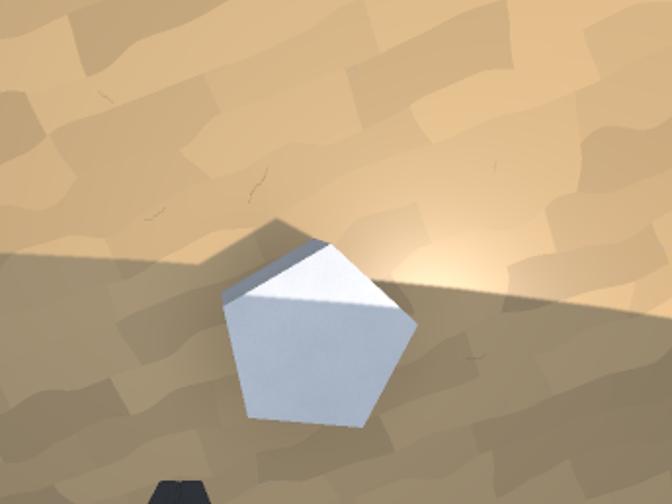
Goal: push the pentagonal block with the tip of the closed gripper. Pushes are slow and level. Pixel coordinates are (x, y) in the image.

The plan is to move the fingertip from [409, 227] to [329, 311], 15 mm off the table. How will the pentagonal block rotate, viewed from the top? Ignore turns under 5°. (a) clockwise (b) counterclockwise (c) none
c
